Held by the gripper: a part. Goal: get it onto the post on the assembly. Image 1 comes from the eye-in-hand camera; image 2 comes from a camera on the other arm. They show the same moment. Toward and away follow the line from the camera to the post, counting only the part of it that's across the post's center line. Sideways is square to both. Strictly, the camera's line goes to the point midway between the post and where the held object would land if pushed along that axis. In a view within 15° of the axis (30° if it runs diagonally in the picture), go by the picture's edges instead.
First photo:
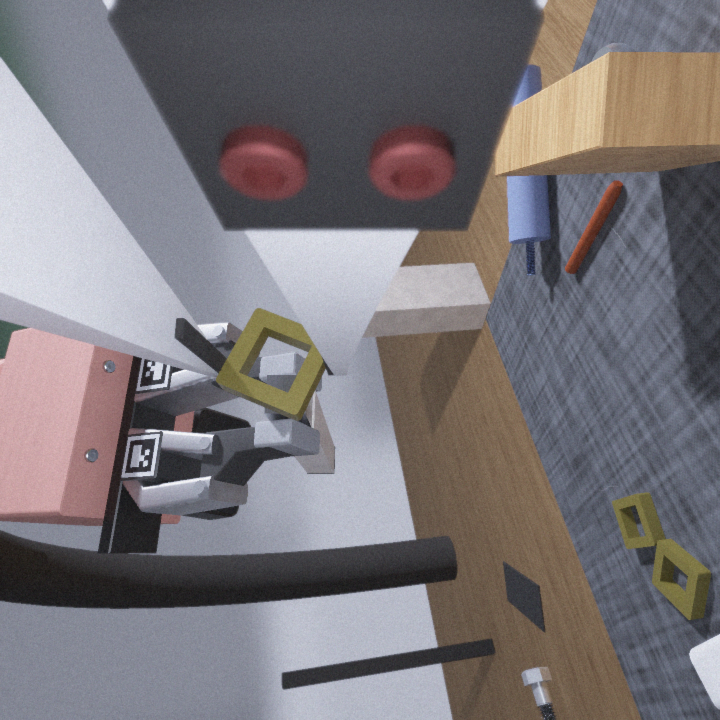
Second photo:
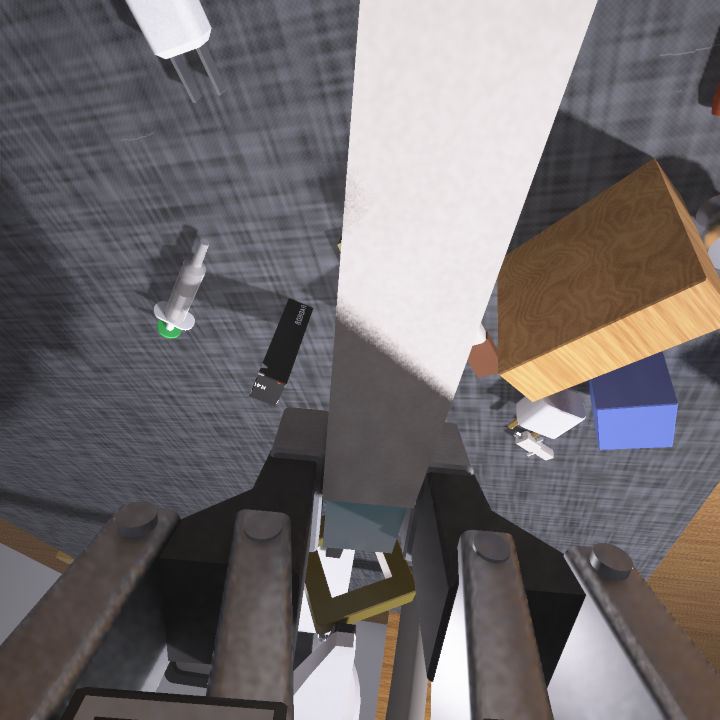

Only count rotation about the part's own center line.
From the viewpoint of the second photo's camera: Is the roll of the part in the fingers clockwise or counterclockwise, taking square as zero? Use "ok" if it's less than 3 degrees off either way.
Counterclockwise

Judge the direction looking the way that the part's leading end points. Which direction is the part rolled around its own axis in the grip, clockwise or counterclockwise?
Clockwise

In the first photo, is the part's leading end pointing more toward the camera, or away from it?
Away
